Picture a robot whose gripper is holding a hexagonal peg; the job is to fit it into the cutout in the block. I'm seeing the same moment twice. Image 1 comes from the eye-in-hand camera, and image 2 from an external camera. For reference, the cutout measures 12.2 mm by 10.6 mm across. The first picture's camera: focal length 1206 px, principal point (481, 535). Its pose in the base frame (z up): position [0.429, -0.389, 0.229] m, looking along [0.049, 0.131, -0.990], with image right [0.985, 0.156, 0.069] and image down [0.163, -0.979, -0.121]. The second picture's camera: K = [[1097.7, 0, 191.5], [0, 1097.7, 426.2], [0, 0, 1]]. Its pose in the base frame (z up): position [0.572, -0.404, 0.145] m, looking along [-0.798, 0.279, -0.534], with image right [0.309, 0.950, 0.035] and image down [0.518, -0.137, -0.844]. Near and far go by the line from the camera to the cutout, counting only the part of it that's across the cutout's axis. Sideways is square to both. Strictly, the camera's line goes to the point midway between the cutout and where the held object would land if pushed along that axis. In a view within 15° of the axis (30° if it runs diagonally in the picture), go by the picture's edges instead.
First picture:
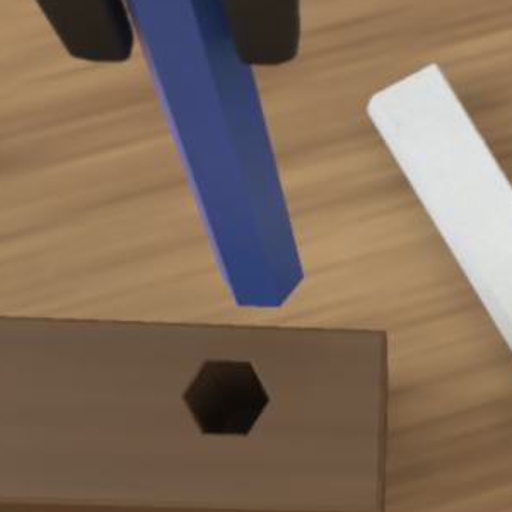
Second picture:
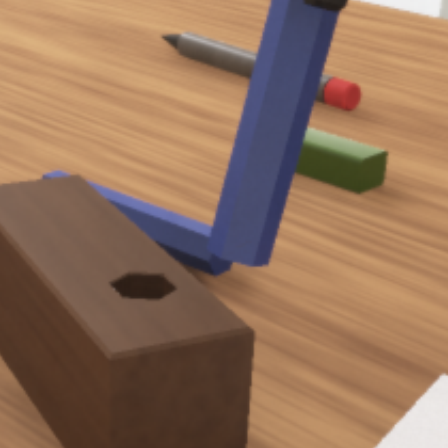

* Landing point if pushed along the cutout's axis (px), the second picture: (235, 282)
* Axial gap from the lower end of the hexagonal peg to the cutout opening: 4.9 mm
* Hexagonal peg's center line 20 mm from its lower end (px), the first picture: (234, 181)
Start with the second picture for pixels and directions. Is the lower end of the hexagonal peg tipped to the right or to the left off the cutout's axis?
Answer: Left
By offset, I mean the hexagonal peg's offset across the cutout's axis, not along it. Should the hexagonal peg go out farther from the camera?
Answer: No
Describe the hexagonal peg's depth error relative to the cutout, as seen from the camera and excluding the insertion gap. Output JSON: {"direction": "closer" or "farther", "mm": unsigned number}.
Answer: {"direction": "farther", "mm": 2.9}
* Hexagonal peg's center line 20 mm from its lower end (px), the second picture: (267, 147)
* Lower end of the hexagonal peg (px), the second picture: (237, 257)
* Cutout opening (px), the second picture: (144, 285)
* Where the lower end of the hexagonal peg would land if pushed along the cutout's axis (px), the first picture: (266, 287)
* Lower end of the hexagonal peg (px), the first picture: (262, 276)
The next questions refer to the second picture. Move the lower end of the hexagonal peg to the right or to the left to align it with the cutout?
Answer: Left
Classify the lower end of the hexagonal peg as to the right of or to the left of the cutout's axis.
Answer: Right
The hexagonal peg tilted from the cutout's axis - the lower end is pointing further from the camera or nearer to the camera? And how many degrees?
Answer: 12° nearer
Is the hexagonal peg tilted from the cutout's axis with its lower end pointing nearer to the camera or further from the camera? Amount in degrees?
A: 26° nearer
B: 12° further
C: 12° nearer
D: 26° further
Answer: C
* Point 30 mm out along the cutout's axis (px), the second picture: (146, 120)
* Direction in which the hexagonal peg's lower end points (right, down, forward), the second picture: [-0.25, 0.91, 0.34]
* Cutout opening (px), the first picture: (226, 397)
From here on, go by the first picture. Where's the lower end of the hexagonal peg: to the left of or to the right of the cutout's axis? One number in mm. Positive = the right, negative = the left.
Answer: 11.4
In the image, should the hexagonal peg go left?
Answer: Yes
